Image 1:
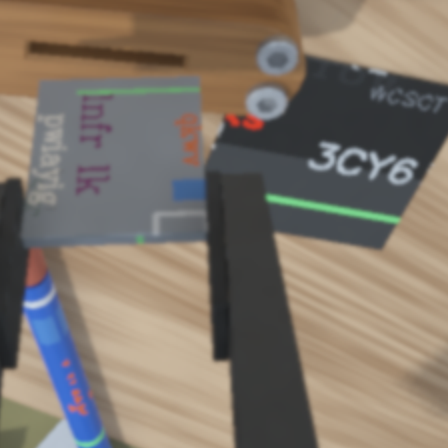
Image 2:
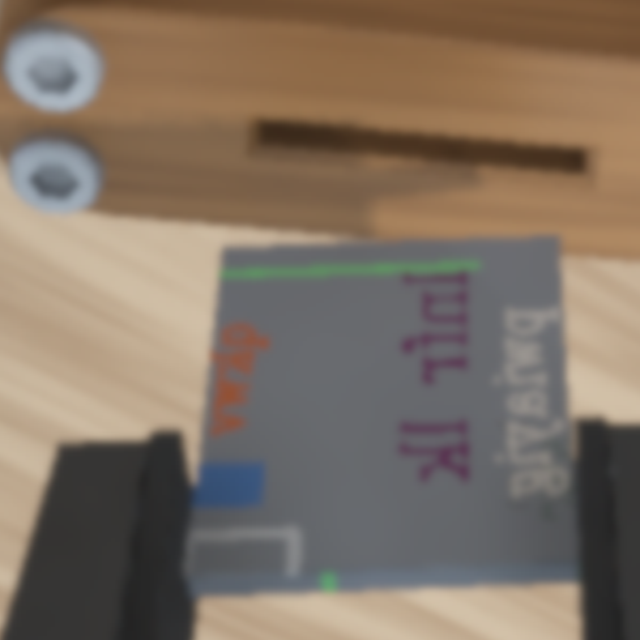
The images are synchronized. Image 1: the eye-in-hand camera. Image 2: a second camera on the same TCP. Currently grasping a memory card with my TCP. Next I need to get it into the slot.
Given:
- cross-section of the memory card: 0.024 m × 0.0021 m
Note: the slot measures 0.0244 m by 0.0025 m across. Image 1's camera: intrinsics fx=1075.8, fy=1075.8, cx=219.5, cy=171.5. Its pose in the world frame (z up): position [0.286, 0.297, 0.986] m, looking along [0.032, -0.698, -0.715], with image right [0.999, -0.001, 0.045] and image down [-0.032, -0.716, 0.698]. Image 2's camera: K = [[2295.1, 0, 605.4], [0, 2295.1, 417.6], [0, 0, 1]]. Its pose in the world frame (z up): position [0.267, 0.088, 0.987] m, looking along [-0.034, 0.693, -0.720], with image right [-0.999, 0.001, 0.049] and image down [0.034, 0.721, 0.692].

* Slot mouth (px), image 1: [107, 57]
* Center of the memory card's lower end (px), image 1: [120, 82]
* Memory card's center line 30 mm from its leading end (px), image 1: [115, 229]
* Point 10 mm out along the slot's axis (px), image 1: [105, 98]
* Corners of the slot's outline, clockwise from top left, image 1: [29, 43], [185, 58], [183, 70], [28, 56]
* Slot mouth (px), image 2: [424, 153]
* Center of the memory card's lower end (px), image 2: [392, 250]
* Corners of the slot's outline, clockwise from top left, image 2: [257, 123], [591, 154], [586, 181], [256, 151]
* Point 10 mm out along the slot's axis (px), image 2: [423, 239]
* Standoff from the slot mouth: 9 mm
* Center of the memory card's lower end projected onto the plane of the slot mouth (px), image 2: [394, 174]
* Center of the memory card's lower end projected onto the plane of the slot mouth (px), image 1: [121, 47]

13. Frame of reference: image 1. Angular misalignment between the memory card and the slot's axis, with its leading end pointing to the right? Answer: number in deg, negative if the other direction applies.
0

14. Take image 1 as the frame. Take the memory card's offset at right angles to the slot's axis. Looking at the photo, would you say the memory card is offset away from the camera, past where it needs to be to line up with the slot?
No

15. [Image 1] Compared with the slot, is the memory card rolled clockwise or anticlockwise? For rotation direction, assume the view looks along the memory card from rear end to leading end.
Anticlockwise

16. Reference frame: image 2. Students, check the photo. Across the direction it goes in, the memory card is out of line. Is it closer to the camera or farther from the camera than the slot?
Farther

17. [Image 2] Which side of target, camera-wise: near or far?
Far.
